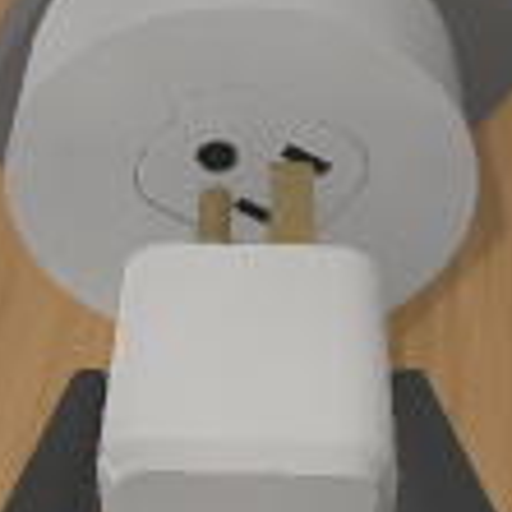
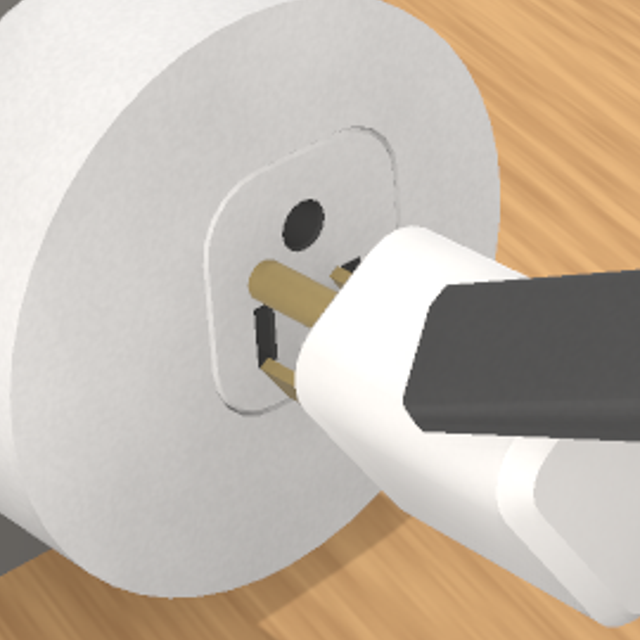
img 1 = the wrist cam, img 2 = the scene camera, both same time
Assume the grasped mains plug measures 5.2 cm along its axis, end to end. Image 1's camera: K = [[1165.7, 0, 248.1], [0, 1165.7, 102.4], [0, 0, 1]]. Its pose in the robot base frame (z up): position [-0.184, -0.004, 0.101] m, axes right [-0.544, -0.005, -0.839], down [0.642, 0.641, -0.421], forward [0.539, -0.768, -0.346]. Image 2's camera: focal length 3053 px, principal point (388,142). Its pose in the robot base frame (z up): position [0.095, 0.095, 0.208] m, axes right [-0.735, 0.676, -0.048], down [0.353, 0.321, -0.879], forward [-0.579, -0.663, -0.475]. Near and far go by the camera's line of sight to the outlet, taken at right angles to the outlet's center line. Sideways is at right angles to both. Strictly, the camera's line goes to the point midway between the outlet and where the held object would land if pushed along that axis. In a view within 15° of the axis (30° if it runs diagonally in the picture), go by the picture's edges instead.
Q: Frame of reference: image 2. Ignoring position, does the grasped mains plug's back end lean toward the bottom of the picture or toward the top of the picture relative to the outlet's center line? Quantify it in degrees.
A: up, 0.7 deg
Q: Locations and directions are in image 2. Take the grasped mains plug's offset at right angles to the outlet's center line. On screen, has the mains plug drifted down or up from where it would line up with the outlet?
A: Down
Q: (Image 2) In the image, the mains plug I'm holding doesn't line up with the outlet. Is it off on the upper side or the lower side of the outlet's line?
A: lower
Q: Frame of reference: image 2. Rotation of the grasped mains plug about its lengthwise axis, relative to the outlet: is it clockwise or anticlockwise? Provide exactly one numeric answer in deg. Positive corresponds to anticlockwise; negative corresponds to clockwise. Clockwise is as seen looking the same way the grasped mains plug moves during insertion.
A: 33.0
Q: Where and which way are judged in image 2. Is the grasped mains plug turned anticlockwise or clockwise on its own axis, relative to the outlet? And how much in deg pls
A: anticlockwise, 33.0 deg
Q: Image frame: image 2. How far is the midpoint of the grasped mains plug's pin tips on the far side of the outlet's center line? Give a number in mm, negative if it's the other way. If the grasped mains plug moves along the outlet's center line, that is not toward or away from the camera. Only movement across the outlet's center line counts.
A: 0
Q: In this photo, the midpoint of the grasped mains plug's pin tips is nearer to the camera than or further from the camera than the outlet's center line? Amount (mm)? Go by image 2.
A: 0 mm
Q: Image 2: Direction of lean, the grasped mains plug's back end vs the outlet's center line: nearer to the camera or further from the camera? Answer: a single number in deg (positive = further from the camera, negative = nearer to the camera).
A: -1.0
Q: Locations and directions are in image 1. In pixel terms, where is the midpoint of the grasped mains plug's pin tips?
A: (255,195)
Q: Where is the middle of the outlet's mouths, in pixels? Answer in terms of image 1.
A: (251,173)
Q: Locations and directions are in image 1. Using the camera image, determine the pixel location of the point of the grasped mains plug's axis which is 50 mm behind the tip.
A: (246,500)
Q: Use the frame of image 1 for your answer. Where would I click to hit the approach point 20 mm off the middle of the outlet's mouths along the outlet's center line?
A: (251,277)
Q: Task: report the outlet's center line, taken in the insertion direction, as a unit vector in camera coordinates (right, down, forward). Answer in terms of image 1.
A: [0.00, -0.64, 0.77]
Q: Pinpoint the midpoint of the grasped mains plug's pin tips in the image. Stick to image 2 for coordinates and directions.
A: (288,306)
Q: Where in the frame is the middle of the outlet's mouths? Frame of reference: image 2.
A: (306,272)
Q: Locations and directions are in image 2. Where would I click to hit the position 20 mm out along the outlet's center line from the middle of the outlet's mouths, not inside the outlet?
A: (432,338)
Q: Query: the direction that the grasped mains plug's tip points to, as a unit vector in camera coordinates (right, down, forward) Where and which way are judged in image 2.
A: [-0.67, -0.30, 0.68]
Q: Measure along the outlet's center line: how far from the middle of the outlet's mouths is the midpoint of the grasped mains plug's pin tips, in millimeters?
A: 0 mm
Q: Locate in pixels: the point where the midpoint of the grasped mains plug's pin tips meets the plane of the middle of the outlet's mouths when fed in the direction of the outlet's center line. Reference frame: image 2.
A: (286,305)
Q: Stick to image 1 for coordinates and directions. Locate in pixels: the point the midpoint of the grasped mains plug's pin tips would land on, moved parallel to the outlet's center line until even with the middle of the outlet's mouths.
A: (255,194)
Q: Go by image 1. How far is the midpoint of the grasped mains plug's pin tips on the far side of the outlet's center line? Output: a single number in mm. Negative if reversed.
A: 4
